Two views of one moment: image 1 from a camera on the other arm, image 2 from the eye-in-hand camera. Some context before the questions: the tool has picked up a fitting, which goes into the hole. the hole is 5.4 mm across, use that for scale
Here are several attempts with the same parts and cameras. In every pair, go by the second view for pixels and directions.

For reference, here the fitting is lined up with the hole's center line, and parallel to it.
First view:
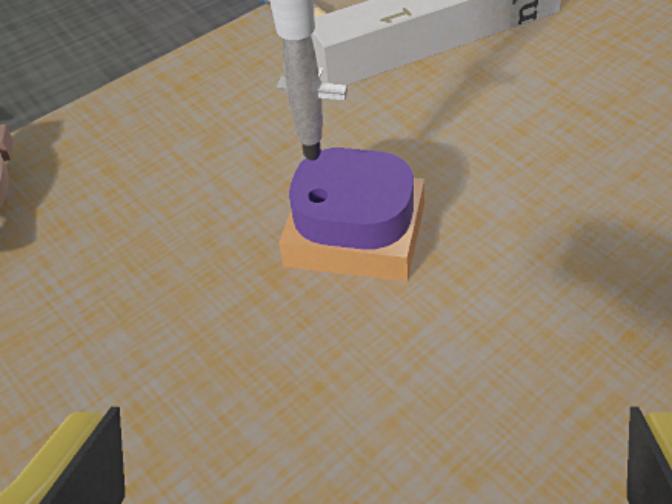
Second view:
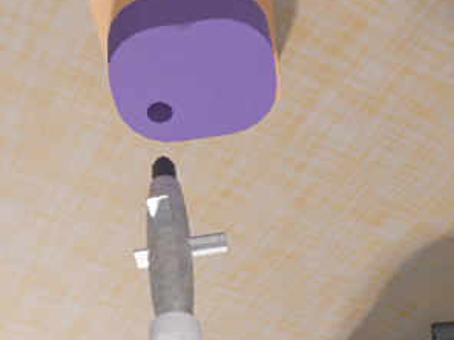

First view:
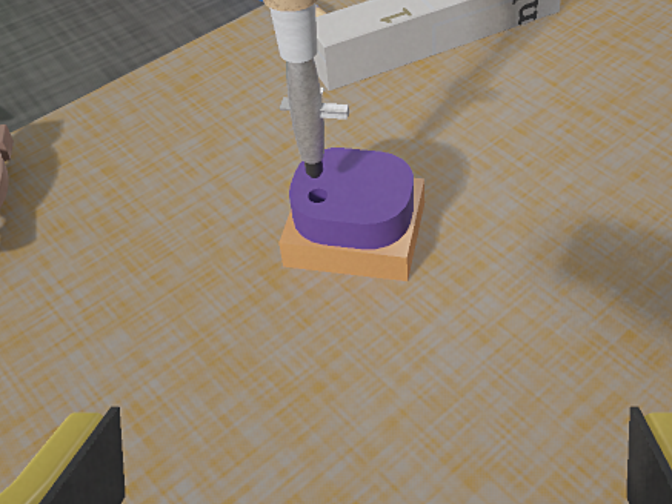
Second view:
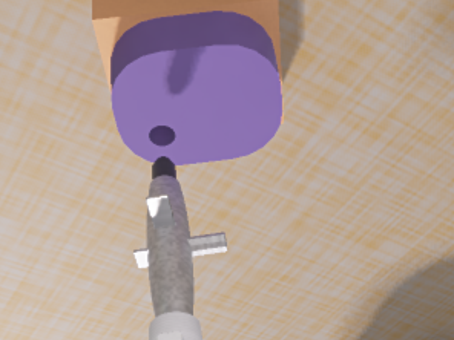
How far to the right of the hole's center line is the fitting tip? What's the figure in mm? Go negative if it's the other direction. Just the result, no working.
0

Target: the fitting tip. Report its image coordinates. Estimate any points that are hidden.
(163, 162)

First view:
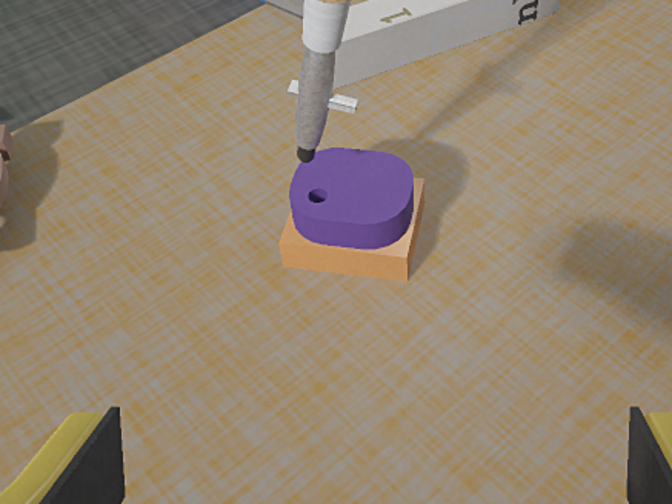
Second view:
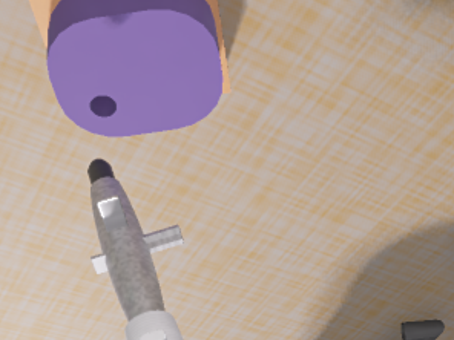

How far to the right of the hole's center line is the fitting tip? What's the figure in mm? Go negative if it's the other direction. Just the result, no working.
-1

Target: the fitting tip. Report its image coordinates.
(97, 164)

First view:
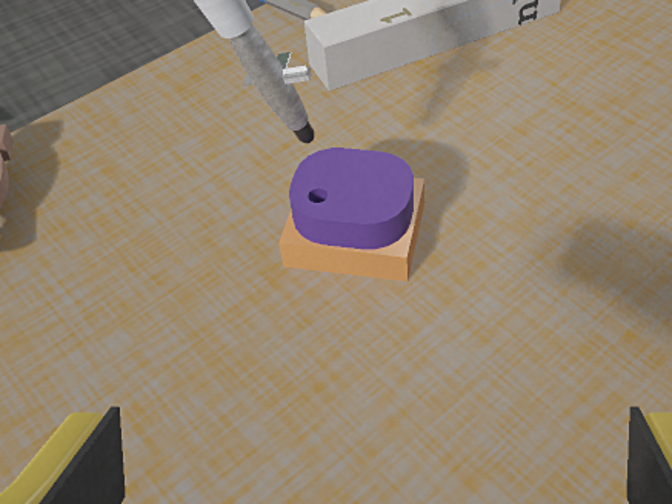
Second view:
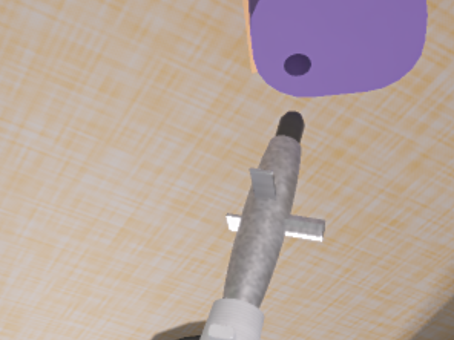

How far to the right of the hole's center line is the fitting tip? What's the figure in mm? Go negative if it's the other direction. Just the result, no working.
-2

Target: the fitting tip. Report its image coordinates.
(294, 116)
